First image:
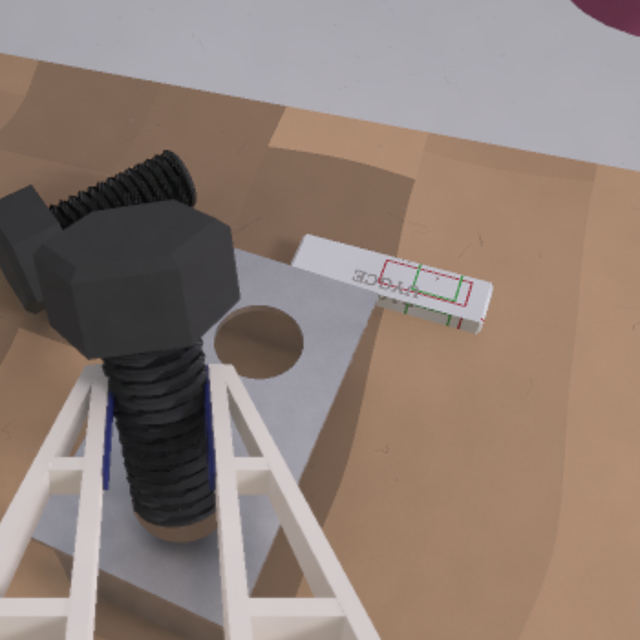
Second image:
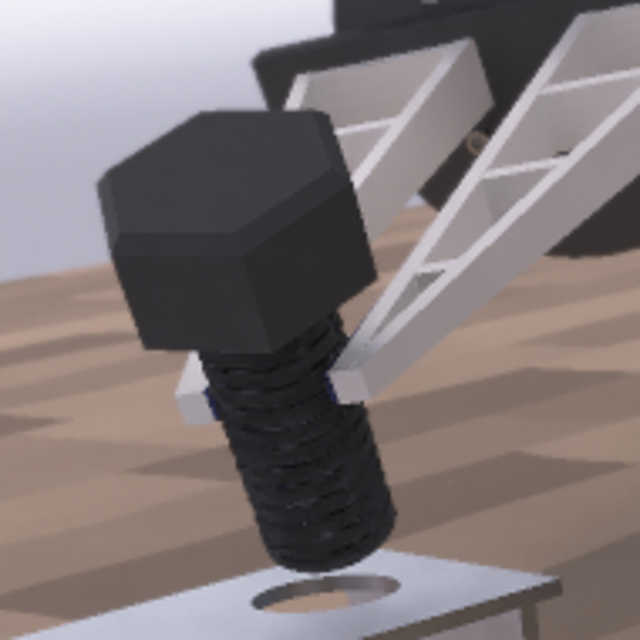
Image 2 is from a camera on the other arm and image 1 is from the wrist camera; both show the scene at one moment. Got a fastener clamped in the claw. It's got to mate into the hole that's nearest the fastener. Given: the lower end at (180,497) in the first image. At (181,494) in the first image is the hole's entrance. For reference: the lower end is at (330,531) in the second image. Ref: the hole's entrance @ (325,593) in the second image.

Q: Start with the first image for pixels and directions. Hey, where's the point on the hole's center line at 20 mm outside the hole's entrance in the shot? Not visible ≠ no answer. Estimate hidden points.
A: (174,451)

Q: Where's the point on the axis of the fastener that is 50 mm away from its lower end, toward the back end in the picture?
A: (137,278)

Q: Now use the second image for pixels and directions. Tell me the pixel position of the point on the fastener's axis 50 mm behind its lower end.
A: (237,232)

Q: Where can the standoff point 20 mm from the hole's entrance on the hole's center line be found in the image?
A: (307,453)

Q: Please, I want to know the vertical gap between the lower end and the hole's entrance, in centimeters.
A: 0.8 cm

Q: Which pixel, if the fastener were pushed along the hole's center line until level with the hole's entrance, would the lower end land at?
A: (337,585)

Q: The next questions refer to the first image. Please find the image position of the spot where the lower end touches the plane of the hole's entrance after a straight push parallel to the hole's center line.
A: (182,513)

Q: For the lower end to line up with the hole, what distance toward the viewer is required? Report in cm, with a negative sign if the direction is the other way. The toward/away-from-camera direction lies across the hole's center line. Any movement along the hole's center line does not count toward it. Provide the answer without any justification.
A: -0.4

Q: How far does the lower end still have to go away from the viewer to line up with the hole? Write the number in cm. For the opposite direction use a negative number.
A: 0.4

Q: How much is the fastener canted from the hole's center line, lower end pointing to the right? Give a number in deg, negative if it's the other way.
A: 1.4

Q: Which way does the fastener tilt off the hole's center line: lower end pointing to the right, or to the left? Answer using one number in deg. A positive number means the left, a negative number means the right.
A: -1.4

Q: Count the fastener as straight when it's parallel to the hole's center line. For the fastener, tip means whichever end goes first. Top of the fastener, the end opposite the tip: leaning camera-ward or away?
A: Away

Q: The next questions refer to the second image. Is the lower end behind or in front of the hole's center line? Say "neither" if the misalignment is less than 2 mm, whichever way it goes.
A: Behind

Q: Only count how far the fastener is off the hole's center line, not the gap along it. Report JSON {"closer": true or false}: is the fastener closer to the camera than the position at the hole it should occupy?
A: {"closer": false}
